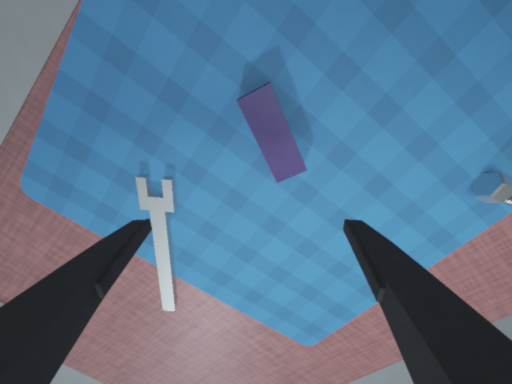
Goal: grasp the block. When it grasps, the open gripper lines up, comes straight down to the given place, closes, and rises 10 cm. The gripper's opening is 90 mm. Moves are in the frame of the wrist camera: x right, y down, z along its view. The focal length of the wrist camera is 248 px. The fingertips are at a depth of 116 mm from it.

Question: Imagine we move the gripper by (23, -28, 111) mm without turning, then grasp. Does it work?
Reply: No.

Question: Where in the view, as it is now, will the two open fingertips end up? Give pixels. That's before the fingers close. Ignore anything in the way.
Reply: (227, 178) and (325, 177)

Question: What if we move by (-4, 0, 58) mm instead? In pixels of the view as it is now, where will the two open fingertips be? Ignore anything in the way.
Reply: (180, 213) and (308, 213)

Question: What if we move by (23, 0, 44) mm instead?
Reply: (214, 215) and (354, 215)
